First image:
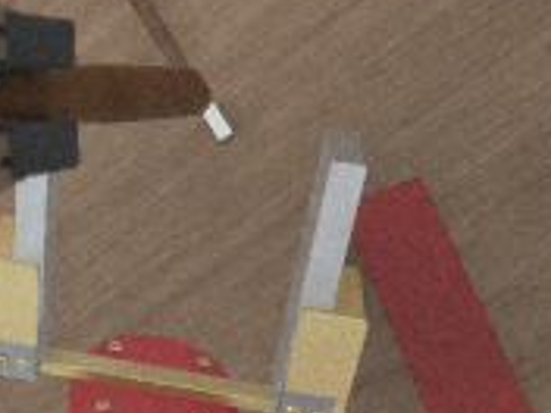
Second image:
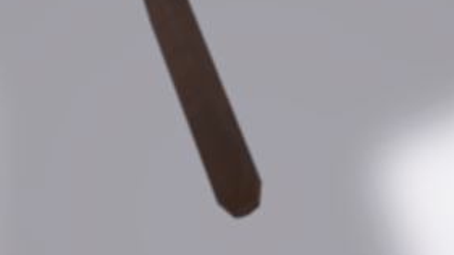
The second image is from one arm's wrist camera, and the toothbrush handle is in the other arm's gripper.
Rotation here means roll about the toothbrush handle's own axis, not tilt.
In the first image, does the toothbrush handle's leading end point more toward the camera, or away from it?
Away

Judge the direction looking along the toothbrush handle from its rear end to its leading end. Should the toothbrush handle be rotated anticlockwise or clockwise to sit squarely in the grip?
Clockwise

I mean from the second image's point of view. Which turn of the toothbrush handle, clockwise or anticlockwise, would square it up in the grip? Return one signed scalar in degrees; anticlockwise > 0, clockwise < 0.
28

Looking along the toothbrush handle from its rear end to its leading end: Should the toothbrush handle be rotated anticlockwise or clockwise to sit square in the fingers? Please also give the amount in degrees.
Clockwise, 28°
